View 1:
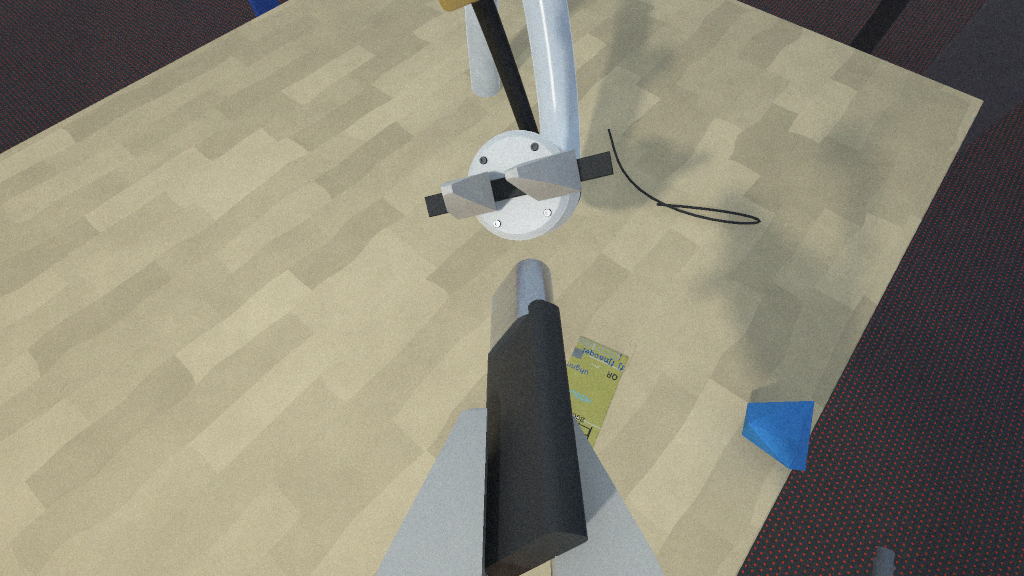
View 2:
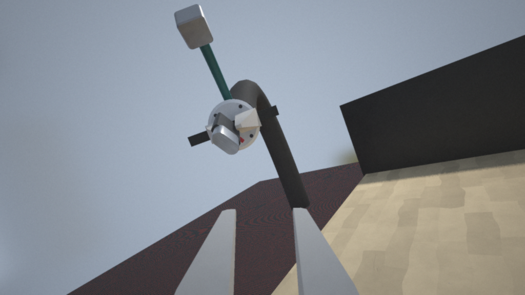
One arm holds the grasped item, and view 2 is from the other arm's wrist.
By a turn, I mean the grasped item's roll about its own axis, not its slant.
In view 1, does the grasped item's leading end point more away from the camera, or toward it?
Away

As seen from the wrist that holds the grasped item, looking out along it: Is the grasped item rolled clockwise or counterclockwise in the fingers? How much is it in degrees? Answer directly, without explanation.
31 degrees clockwise
